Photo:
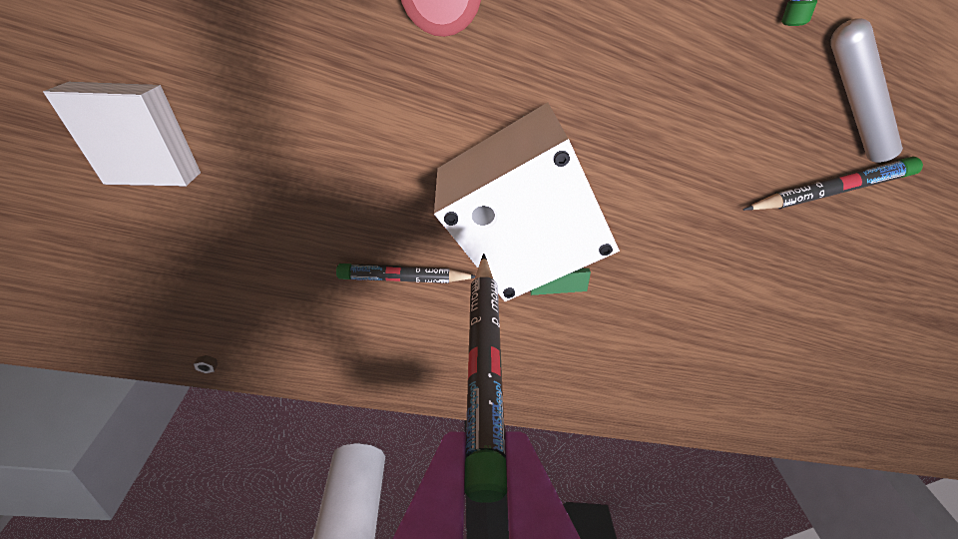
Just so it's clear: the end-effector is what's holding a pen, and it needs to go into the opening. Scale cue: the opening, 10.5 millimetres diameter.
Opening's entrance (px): x=483, y=217
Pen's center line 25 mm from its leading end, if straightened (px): x=487, y=298
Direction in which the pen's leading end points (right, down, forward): [0.00, -0.66, 0.75]
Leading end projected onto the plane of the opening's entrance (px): x=480, y=220
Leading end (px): x=483, y=254
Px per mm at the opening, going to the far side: 1.9
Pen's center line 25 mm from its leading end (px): x=484, y=299
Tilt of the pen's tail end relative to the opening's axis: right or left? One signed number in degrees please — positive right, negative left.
-3
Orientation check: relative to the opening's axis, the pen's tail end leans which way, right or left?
Left
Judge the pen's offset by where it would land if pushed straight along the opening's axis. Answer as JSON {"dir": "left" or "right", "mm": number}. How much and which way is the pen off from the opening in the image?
{"dir": "left", "mm": 1}
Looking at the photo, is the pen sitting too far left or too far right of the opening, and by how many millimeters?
Too far left, 1 mm
